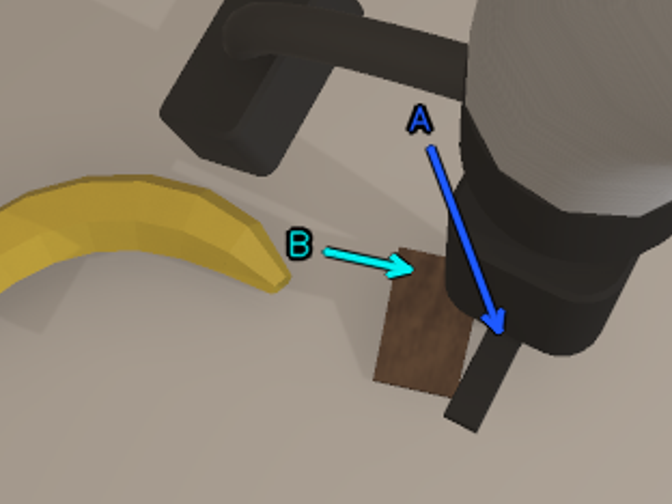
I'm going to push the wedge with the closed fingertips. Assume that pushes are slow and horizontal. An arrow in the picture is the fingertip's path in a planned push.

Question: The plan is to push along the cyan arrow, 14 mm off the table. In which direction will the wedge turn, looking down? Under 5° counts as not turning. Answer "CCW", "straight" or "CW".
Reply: CW
